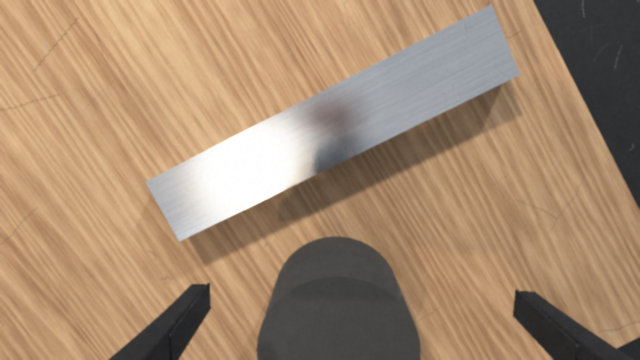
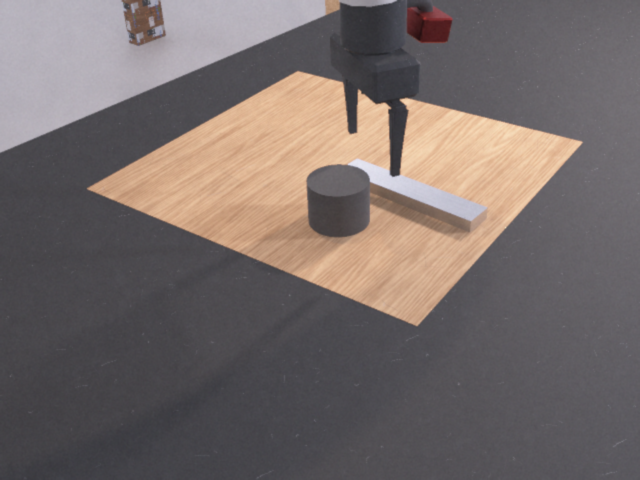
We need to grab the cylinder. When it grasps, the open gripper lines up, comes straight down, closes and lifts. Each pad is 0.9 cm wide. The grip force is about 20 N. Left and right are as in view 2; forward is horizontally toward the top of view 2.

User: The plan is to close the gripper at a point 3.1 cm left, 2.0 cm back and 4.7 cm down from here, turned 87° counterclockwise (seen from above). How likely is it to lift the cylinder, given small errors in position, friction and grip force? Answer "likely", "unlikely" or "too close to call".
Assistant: likely
